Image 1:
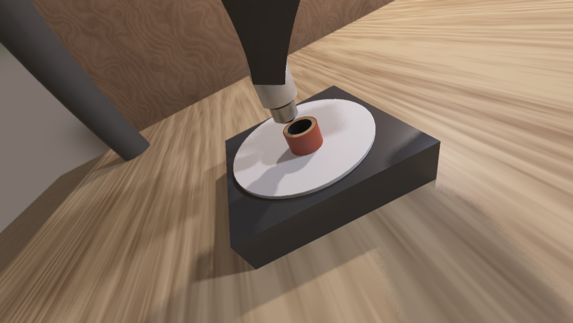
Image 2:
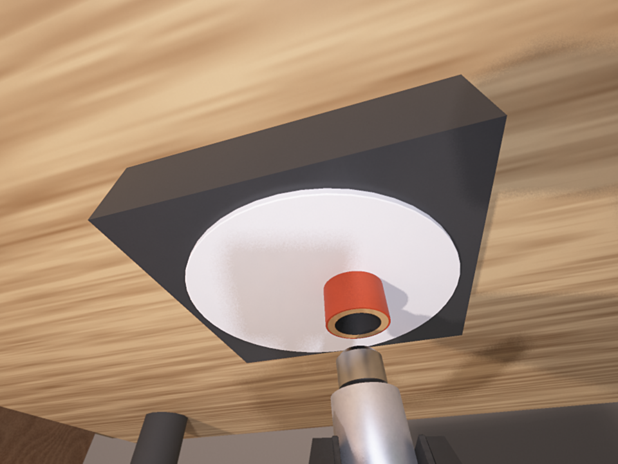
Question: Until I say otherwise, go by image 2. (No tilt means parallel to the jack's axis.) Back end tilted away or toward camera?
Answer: toward

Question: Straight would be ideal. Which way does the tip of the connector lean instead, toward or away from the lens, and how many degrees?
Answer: Away from the lens, 3°

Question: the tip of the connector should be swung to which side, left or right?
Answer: right

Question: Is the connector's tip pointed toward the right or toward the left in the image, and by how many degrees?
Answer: Toward the left, 2°

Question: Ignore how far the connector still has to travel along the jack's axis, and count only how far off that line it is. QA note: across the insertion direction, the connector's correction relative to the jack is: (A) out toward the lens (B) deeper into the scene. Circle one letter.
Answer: A

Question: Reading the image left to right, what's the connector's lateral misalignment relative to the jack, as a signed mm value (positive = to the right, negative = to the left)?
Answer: -1 mm

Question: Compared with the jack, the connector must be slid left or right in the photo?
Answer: Right

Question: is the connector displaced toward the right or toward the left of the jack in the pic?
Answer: toward the left
